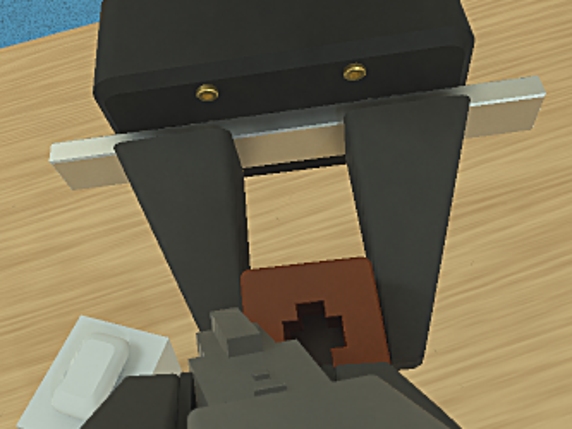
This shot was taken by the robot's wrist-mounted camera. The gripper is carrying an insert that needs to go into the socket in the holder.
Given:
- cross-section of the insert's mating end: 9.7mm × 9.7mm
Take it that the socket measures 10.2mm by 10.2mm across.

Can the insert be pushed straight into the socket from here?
Not yet. Tilt the insert's tail end 15° to the left and 14° toward the top of the picture, pivoting on its tip. Turn it 3° clockwise, as seen from its tail end. Move the insert 13.2 mm to the right and 1.8 mm toward the top of the picture. Then slide it straight in.
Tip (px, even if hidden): (227, 341)
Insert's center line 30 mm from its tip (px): (259, 394)
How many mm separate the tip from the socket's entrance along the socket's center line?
Unclear from nearly end-on: probably 5 to 18 mm. A look from the side would help.
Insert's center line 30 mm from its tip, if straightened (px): (187, 321)
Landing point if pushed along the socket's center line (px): (237, 346)
